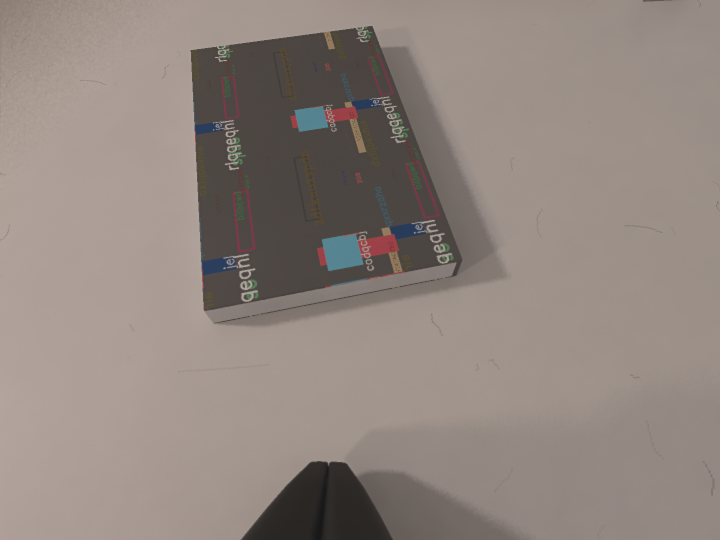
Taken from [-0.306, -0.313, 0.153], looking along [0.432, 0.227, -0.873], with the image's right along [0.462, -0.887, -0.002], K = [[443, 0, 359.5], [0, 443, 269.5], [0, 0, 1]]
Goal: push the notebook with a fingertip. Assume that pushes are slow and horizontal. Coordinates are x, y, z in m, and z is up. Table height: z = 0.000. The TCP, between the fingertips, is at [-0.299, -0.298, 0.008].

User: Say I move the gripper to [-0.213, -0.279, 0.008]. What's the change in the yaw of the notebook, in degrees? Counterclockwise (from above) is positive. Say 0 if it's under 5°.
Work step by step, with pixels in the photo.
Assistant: The push goes from [328, 467] to [393, 230].
In the photo, it goes mostly up.
The center of mass is at [306, 149].
The push's line passes right of the center of mass.
Pushing up, right of the center of mass, turns it counterclockwise.
Answer: 9
